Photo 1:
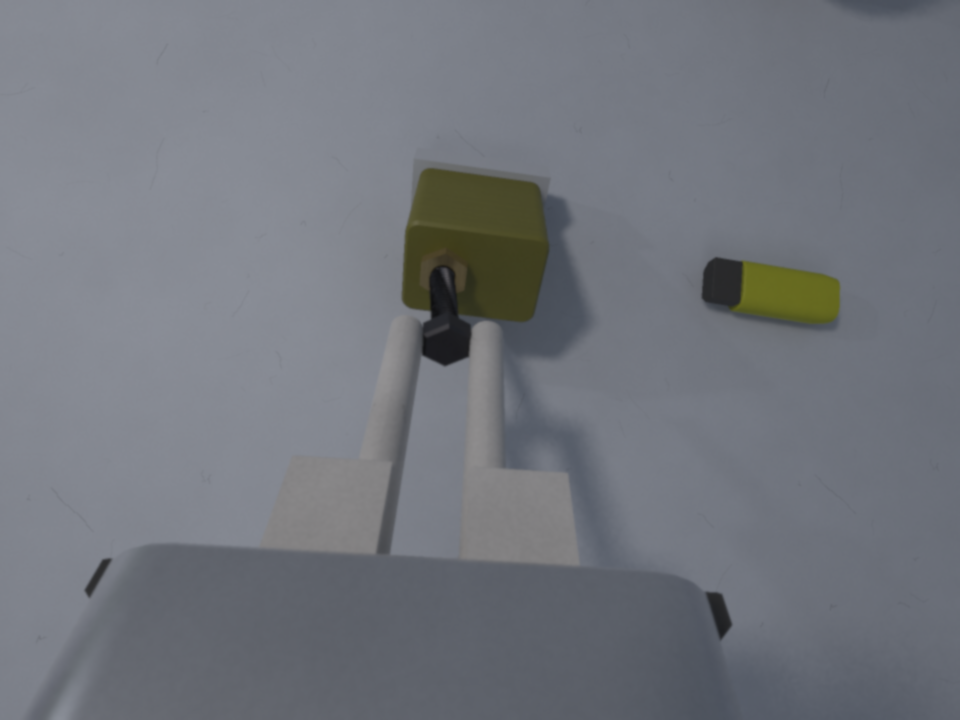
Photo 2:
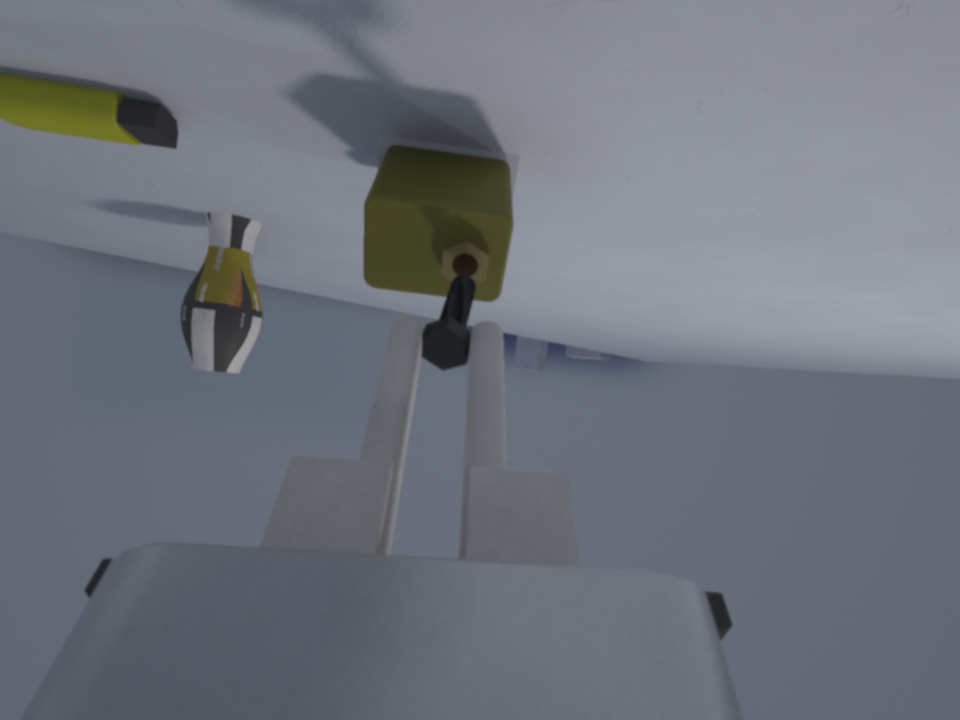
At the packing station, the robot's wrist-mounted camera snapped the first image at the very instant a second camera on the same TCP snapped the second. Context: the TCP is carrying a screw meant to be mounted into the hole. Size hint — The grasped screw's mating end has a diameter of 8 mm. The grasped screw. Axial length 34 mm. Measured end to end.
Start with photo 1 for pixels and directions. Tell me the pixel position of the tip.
[441, 277]
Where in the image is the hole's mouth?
[443, 276]
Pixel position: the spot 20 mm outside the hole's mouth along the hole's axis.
[438, 312]
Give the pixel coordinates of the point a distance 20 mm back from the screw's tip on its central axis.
[444, 316]
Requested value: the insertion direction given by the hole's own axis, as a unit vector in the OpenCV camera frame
[0.02, -0.64, 0.77]
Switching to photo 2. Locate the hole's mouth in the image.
[465, 265]
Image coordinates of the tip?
[463, 285]
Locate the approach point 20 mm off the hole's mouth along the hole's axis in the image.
[462, 301]
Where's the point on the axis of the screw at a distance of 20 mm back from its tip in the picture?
[453, 322]
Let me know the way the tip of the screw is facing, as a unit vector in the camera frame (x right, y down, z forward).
[0.12, -0.62, 0.78]
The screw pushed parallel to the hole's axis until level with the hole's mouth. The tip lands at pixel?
[464, 274]
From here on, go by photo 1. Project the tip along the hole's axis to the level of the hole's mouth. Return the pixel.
[443, 267]
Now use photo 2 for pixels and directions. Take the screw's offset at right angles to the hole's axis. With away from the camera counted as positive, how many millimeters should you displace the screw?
-3.3 mm
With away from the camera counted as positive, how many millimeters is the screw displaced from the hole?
3.3 mm
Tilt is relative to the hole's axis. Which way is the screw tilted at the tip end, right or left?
Right
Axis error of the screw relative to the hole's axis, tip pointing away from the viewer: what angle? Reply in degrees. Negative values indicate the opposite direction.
1
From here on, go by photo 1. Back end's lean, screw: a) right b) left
a
